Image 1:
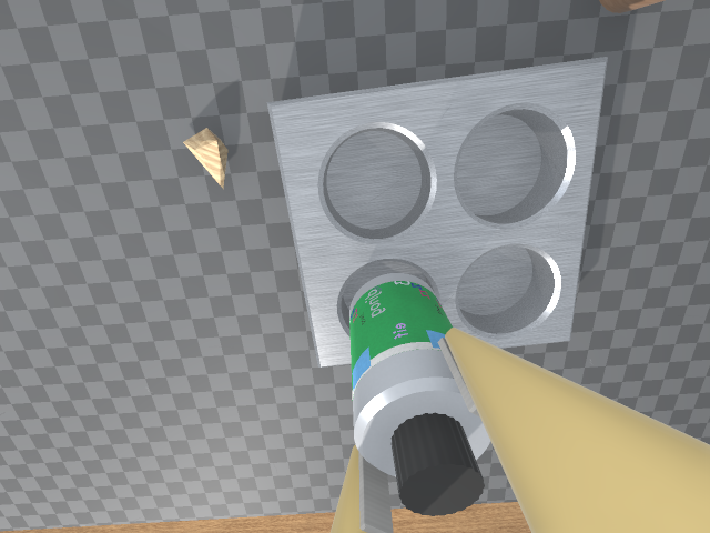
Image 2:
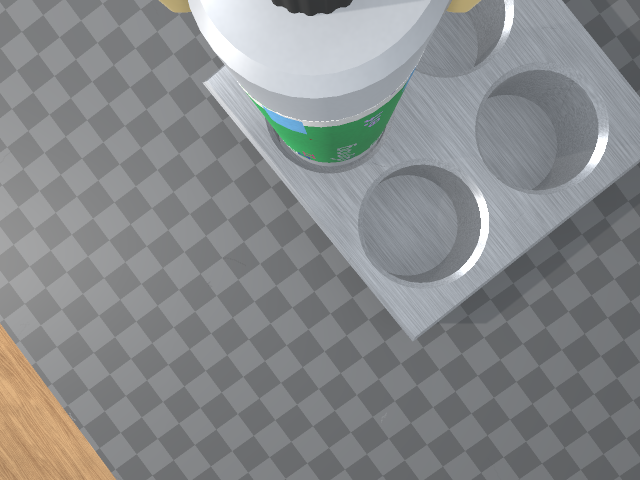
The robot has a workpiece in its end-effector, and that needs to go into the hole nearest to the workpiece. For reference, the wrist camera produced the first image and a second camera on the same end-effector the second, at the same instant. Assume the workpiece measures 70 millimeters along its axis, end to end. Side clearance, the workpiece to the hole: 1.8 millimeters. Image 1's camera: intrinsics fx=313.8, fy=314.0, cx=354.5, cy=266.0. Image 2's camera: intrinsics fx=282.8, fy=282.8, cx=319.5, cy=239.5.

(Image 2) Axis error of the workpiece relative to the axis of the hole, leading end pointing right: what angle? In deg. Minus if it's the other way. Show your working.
Leading end at (331, 110)
30 mm back along its center line: (326, 60)
If it were straight, that would be at (334, 50)
The difference has a component of 7.4 px left
At about 4.6 px/mm, that's 7.4 / 4.6 = 1.6 mm
Its tail end leans asin(1.6 / 30) = 3° that way, so its leading end points right
So: 3

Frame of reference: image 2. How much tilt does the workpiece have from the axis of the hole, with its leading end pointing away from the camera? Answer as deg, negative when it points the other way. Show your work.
If it were straight, the workpiece would be seen about 23° from end-on
It's seen about 20° from end-on
Its tail end leans 23 - 20 = 3° closer to the camera, so its leading end points farther from the camera
So: 3

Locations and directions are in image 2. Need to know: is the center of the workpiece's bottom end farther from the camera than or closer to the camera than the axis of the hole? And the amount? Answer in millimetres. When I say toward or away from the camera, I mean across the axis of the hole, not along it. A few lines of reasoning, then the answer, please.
Image 2: leading end at (331, 110), hole at (329, 107)
Image 1: leading end at (393, 310), hole at (388, 307)
Let g be the gap along the axis, d the offset away from image 2's camera, and s the offset to the right in image 2
s ≈ 0.6 mm
In image 2 it looks -0.8 mm out along the axis: 0.41 g + 0.91 d - 0.01 s = -0.8
In image 1 it looks 1.4 mm out along the axis: 0.47 g - 0.66 d - 0.58 s = 1.4
Solving: g = 1.5 mm, d = -1.6 mm
So: 1.6 mm closer
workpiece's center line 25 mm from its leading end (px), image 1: (403, 350)
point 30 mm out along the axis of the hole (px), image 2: (331, 47)
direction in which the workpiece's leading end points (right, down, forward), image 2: [0.07, -0.09, 0.99]
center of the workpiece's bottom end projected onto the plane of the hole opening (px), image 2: (331, 112)
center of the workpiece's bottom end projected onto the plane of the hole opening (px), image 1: (392, 308)

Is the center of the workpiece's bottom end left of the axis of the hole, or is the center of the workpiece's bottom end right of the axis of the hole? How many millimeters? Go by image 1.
1.5 mm right
